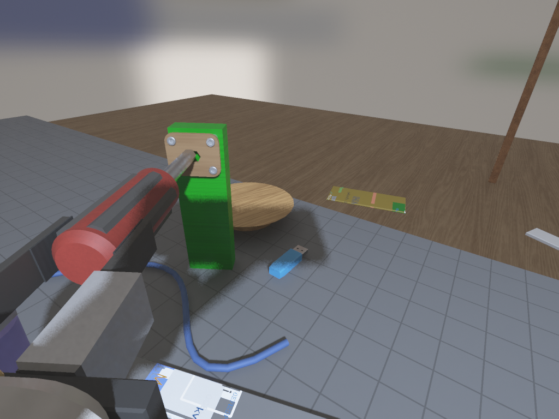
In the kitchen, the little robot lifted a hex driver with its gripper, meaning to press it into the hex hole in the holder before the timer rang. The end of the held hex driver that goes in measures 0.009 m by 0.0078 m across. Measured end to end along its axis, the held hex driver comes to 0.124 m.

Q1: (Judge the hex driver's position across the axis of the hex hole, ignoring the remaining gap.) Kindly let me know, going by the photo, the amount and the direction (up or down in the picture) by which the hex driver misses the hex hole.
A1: Up, 4.0 mm

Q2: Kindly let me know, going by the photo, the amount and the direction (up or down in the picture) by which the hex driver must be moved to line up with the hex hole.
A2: Down, 4.0 mm

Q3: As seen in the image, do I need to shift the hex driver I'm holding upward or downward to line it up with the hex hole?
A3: downward

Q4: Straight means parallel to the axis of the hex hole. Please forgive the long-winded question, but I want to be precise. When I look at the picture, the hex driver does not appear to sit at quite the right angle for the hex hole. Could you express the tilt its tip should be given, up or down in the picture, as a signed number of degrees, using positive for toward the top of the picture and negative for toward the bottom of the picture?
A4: +2°
